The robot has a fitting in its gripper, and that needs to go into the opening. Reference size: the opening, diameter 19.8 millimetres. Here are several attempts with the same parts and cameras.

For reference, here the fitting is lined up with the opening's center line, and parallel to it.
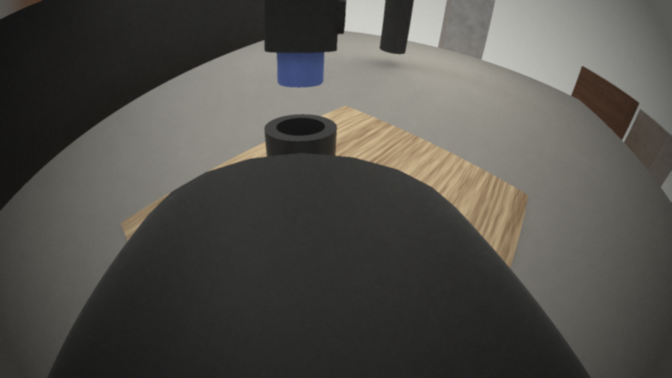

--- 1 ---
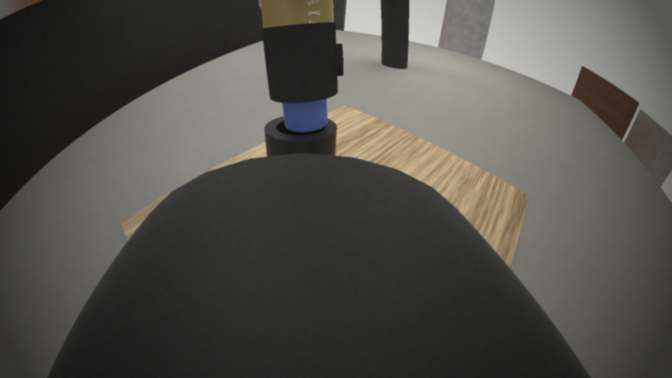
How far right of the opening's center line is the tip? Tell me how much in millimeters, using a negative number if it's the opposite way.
2.4
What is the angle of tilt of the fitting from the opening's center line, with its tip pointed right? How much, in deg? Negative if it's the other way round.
5
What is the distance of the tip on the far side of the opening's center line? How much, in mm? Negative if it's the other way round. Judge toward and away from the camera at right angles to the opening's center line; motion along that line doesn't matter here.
0.2
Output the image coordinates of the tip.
[306, 123]
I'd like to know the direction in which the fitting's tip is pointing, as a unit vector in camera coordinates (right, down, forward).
[0.04, 0.81, 0.58]
